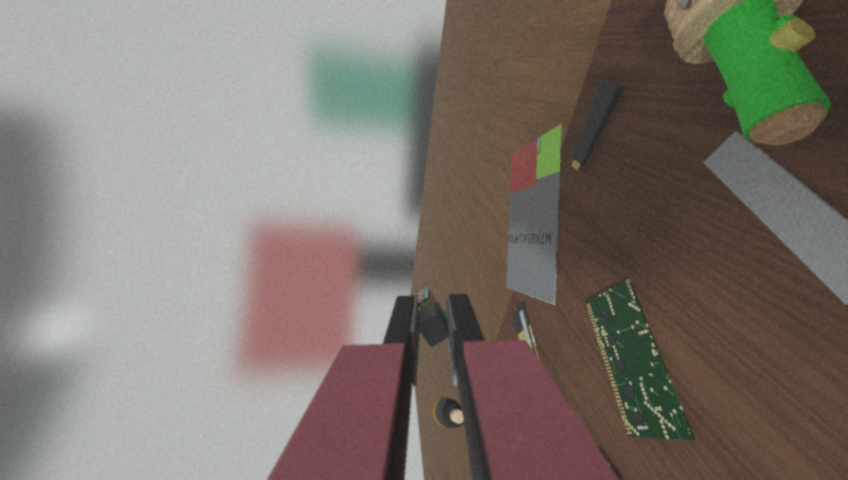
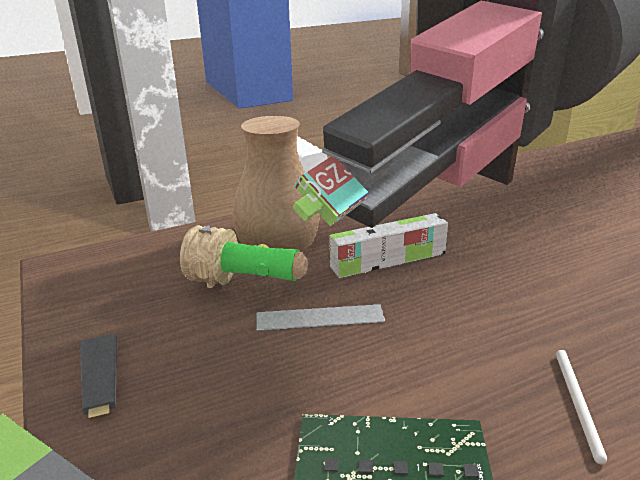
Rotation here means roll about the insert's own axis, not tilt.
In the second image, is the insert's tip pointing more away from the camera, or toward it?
toward

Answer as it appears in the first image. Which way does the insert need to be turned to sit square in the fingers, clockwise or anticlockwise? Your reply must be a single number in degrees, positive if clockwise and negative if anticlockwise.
32
